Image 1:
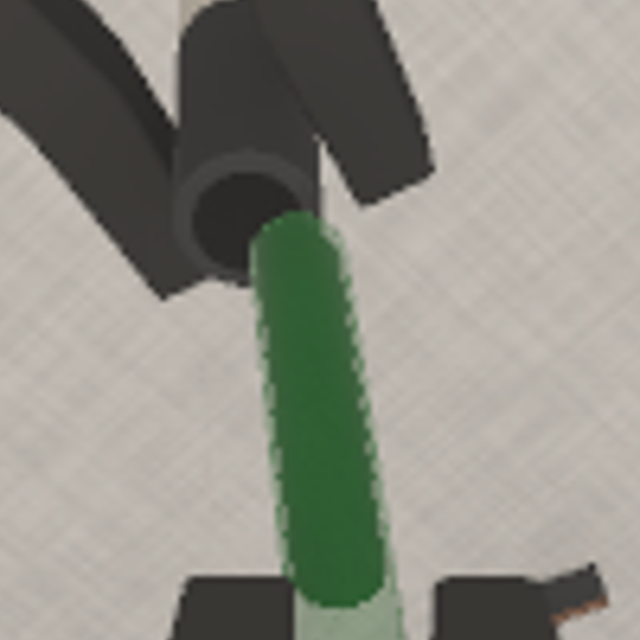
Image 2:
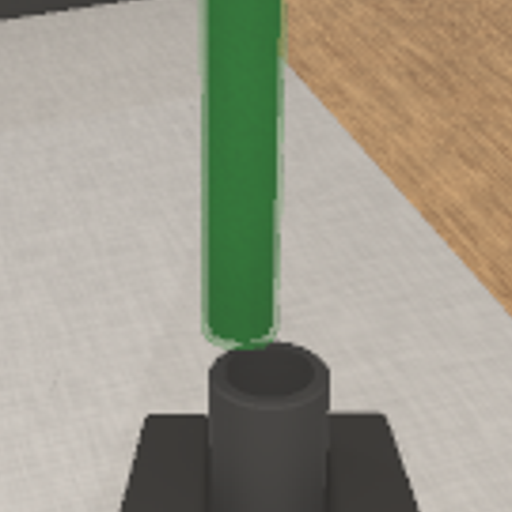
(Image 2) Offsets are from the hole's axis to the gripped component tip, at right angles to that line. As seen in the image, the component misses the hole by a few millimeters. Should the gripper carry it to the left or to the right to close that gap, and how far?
To the right, 3.4 mm

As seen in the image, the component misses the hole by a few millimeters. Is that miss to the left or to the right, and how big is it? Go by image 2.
To the left, 3.4 mm

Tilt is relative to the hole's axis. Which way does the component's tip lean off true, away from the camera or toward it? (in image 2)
Toward

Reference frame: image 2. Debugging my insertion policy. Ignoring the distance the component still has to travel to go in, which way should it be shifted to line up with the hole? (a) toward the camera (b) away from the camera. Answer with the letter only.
a

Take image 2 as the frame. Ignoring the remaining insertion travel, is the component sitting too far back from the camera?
Yes.
